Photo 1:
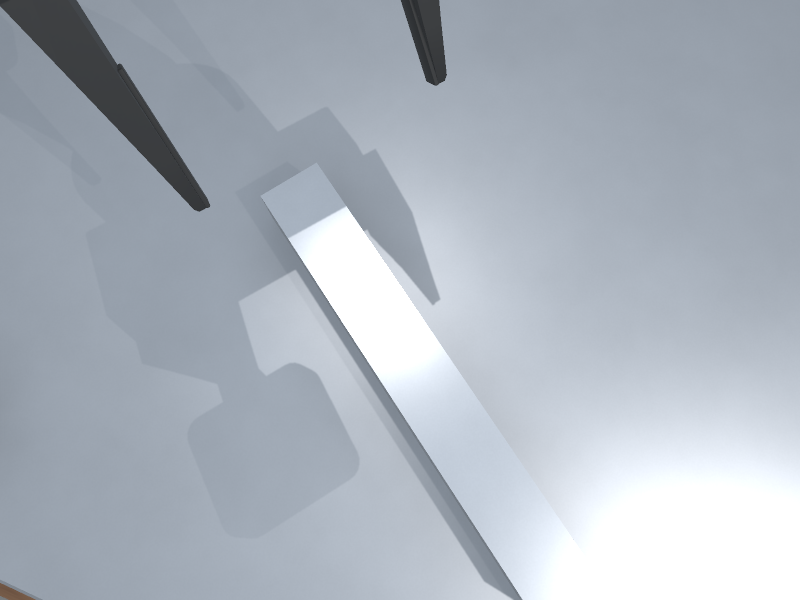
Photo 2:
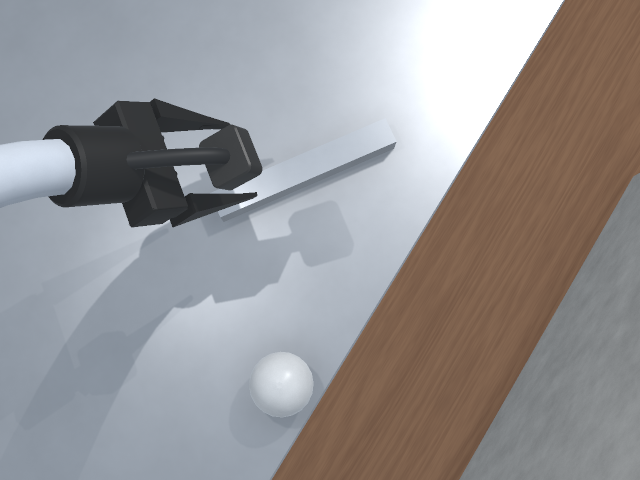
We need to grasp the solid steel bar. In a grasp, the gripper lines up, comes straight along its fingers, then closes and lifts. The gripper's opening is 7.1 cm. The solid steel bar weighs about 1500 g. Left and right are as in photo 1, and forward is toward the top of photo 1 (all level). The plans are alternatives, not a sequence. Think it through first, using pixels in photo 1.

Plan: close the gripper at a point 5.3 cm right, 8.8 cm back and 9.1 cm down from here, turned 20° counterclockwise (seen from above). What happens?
Open fingertips: (421, 533) and (530, 388)
Their height above the table: 4.2 cm
Way in: clear.
Between the pads: nothing. They close 1.6 cm short of it.
Answer: The fingers miss it, and close on air.

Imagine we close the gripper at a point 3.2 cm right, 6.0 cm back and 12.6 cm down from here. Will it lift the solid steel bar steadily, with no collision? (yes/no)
Open fingertips: (353, 434) and (485, 354)
Their height above the table: 0.7 cm
Way in: clear.
The fingers overlap it by 3.0 cm from their tips.
Width at the pads: 3.0 cm
Once gripped, the pads press on it head-on.
Weight: about 1500 g
Center of mass: (417, 377)
The pads can hold that.
Answer: yes

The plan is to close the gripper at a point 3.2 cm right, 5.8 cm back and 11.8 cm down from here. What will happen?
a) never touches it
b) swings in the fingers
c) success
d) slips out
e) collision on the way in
Open fingertips: (352, 429) and (487, 347)
Their height above the table: 1.5 cm
Way in: clear.
The fingers overlap it by 2.0 cm from their tips.
Width at the pads: 3.1 cm
Once gripped, the pads press on it head-on.
Weight: about 1500 g
Center of mass: (417, 377)
The pads can hold that.
Answer: c
